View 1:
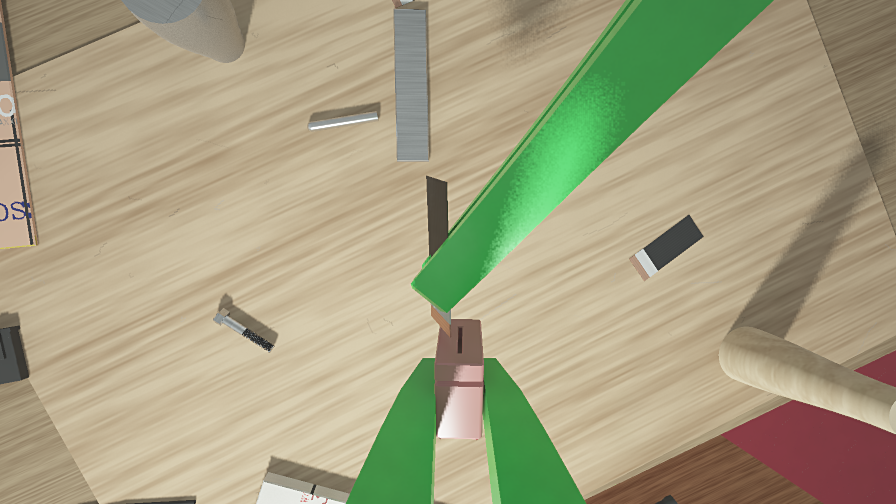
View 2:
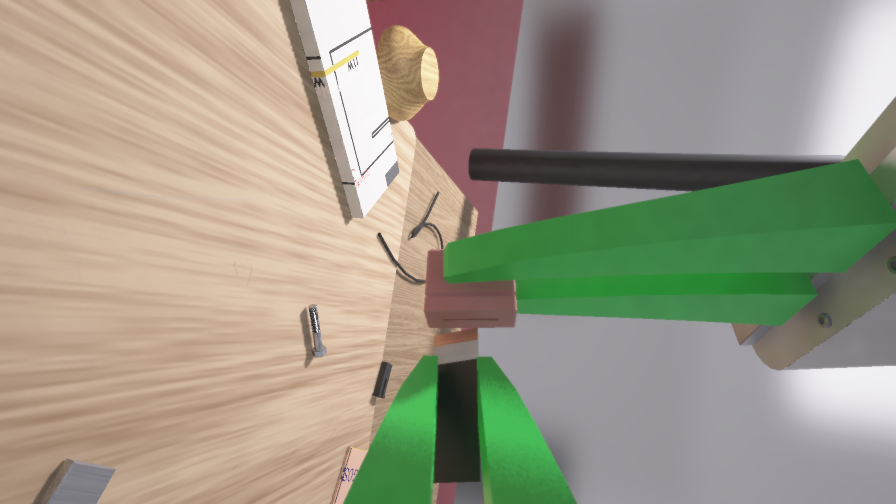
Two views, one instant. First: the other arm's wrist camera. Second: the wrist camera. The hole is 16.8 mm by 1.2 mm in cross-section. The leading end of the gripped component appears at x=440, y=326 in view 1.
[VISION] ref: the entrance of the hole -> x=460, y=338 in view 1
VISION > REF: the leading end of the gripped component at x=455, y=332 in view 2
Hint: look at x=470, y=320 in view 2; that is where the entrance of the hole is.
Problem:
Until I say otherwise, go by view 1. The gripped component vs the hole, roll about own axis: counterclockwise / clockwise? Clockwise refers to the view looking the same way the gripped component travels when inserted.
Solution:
counterclockwise
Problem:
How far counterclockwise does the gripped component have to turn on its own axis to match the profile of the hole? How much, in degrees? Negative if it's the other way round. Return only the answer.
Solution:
-23.7
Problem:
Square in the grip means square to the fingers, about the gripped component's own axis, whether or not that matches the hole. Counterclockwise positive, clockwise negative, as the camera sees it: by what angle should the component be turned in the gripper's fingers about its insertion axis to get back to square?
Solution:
-29.0°
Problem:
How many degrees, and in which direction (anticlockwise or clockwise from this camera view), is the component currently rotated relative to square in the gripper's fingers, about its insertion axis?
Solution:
29.0°, anticlockwise
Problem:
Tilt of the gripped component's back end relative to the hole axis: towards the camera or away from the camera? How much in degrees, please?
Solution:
towards, 0.5°
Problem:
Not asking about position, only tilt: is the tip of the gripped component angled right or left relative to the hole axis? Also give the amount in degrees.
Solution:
right, 1.5°
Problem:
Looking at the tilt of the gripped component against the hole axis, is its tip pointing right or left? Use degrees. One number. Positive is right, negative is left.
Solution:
1.5
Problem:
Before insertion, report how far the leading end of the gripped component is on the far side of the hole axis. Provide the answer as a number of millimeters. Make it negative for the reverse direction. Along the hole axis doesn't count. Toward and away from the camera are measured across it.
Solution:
5.4
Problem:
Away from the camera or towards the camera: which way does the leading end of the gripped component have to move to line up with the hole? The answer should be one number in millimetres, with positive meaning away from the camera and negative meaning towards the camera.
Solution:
-5.4
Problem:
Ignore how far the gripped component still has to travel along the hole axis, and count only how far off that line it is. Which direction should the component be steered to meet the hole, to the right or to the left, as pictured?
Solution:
It should be steered to the right.
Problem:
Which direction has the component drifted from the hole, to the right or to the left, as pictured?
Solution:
It has drifted to the left.
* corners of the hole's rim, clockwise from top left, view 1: x=458, y=326, x=462, y=326, x=461, y=353, x=457, y=353
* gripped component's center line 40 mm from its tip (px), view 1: x=436, y=192
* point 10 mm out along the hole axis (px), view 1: x=460, y=306
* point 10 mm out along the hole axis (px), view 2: x=470, y=350
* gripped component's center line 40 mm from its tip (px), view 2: x=453, y=467
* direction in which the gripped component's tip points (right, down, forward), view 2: [0.02, -0.85, 0.53]
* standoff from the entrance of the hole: 1.5 mm
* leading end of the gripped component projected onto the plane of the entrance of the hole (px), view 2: x=455, y=327
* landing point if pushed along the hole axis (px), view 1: x=440, y=330
